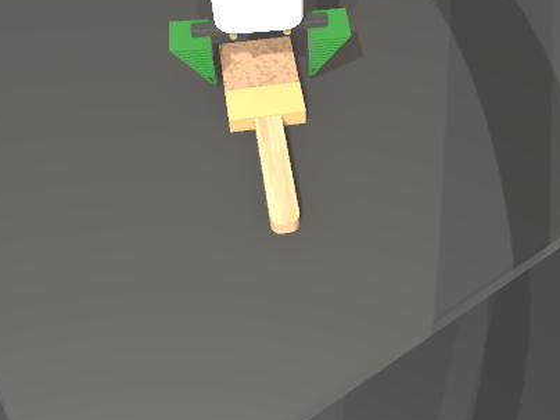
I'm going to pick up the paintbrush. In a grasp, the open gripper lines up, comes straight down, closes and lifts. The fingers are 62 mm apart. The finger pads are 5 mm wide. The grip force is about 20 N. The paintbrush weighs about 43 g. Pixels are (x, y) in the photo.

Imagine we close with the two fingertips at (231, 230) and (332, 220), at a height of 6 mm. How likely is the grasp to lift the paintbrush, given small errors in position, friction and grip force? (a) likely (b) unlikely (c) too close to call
c
